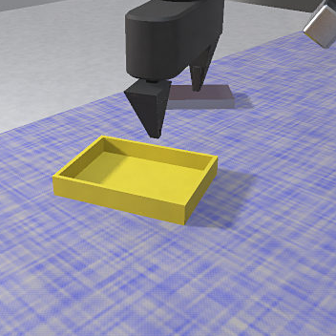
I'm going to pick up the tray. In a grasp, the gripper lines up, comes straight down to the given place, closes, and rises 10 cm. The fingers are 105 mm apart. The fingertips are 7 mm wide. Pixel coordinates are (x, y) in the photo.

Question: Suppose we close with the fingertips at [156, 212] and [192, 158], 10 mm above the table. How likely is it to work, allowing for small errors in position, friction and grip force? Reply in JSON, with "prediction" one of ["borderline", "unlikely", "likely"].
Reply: {"prediction": "likely"}
